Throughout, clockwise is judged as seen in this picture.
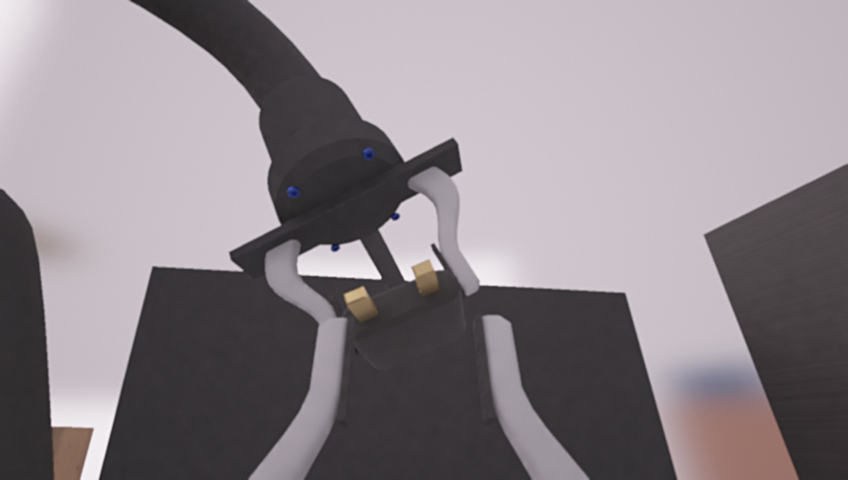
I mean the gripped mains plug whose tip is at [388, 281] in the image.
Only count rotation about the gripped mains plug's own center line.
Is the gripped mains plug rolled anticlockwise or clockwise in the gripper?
clockwise
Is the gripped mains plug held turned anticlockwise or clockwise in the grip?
clockwise
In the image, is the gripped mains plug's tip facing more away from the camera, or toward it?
toward
